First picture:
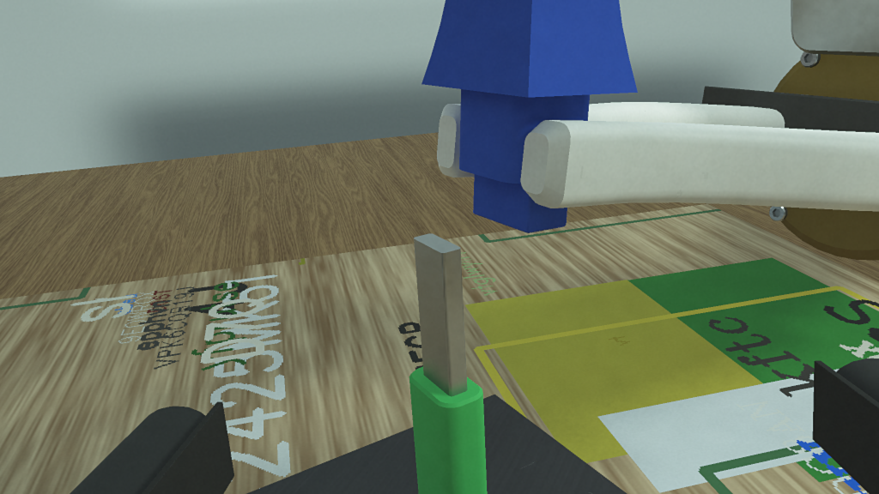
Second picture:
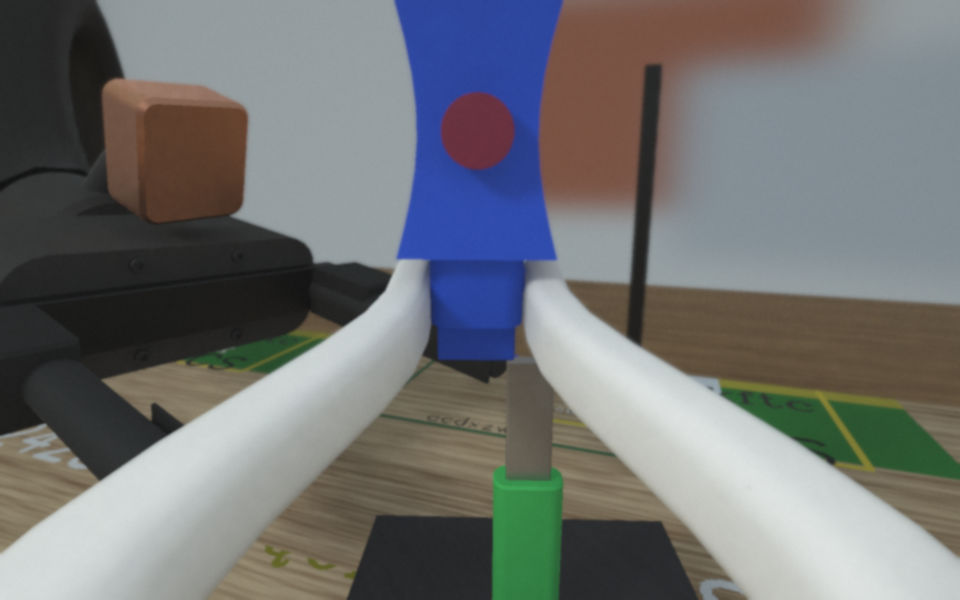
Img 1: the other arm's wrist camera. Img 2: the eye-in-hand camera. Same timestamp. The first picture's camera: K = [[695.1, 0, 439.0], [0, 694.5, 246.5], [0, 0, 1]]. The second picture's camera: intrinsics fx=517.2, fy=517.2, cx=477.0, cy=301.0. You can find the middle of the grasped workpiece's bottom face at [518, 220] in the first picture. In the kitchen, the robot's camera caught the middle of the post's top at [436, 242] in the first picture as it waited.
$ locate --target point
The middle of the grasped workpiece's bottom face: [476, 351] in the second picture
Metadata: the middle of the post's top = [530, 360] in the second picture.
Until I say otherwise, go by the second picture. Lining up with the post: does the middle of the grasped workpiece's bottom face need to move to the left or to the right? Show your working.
Leading end at [476, 351], post at [530, 360]
Gap along the axis ≈ 5.4 mm
Pushed straight on, it lands at [476, 375]
Its miss has a component of 54.0 px to the left
Scale that way ≈ 4.51 px/mm
Offset = 54.0 / 4.51 = 12.0 mm
Final answer: right
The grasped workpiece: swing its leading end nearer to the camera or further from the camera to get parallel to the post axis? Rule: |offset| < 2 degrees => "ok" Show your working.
If it were straight, the grasped workpiece would be seen about 71° from end-on
It's seen about 66° from end-on
Its back end leans 71 - 66 = 5° nearer to the camera, so its leading end points further from the camera
Final answer: nearer
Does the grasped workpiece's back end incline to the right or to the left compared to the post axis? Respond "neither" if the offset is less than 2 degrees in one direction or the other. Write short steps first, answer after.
Leading end at [476, 351]
50 mm back along its center line: [477, 97]
If it were straight, that would be at [475, 99]
The difference has a component of 3.8 px to the right
At about 5.43 px/mm, that's 3.8 / 5.43 = 0.7 mm
Its back end leans asin(0.7 / 50) = 1° that way, so its leading end points to the left
Final answer: neither
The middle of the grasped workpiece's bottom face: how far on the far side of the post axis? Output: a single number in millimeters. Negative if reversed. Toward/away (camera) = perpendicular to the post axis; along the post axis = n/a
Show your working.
The second picture: leading end at [476, 351], post at [530, 360]
The first picture: leading end at [518, 220], post at [436, 242]
Let g be the gap along the axis, d the offset away from the second picture's camera, and s the offset to the right in the second picture
s ≈ -12.0 mm
In the second picture it looks 1.4 mm out along the axis: 0.94 g + 0.34 d + 0.02 s = 1.4
In the first picture it looks 14.6 mm across the axis (right is positive): -0.87 d - 0.49 s = 14.6
Solving: g = 5.4 mm, d = -10.0 mm
Final answer: -10.0
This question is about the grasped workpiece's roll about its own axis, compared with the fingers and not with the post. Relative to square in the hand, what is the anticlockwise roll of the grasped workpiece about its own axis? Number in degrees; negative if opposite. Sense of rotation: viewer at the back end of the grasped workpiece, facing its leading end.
0
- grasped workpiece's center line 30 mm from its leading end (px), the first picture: [526, 43]
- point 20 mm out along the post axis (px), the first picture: [430, 136]
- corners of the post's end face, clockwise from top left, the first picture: [412, 237], [431, 233], [462, 248], [442, 253]
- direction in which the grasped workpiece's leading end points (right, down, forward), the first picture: [-0.01, 0.96, 0.29]
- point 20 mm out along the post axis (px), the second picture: [532, 275]
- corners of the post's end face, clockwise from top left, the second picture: [506, 356], [553, 357], [555, 363], [507, 363]
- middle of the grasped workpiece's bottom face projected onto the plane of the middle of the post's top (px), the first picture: [518, 248]
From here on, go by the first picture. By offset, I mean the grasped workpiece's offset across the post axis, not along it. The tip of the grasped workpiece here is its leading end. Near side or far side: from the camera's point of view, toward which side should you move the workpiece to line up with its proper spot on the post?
Far side
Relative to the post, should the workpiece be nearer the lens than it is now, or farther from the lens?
Farther
